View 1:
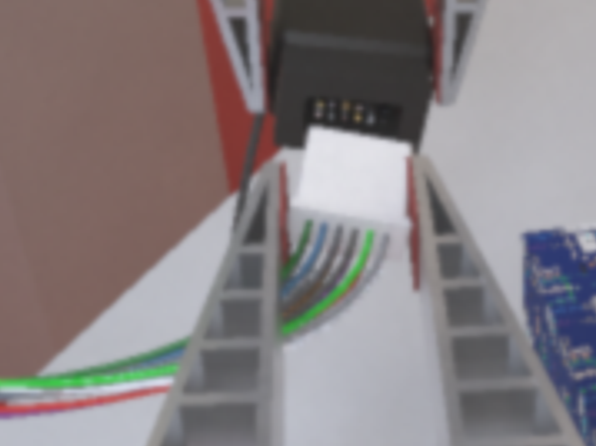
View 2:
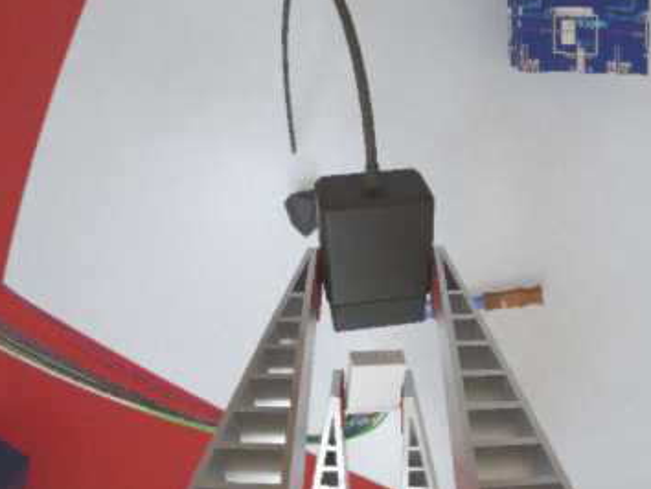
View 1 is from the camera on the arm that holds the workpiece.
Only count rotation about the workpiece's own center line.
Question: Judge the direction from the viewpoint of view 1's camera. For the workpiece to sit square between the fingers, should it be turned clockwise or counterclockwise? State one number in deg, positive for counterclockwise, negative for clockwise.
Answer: 11

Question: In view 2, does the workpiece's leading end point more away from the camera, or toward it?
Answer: toward

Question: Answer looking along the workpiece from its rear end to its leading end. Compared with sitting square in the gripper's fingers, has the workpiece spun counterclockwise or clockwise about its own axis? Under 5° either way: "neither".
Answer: clockwise

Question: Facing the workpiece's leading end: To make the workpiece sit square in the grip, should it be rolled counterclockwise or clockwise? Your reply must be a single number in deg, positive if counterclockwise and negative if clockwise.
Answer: -11
